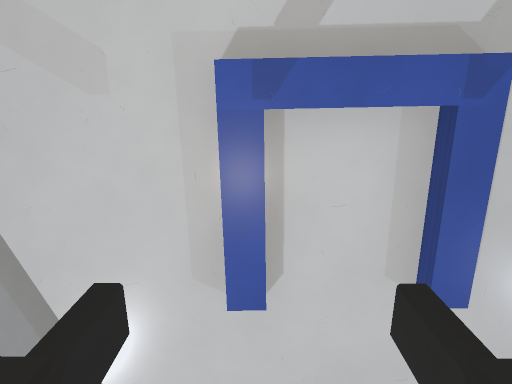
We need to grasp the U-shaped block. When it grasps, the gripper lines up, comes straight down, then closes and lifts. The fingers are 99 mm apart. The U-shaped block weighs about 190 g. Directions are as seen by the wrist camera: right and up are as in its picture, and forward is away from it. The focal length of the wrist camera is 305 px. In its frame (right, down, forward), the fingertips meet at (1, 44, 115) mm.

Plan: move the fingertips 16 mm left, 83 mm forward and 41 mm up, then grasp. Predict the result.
It's held firmly, and lifts cleanly.
